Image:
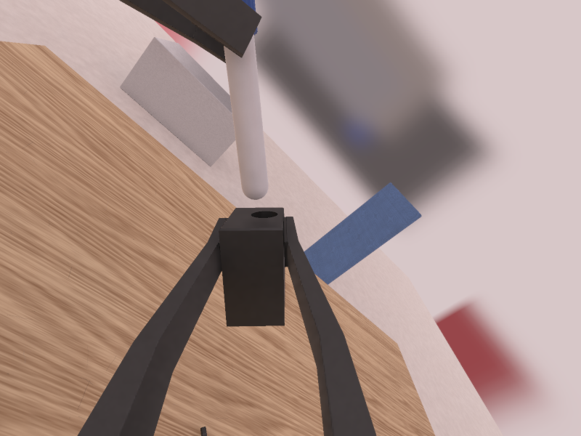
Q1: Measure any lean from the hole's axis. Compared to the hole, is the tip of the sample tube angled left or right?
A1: Right.
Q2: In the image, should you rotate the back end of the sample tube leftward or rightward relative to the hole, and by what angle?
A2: Rightward, 3.8°
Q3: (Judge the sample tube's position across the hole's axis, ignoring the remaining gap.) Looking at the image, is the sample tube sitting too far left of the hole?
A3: Yes
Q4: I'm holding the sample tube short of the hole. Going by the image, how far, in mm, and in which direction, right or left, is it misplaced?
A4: 4.4 mm, left
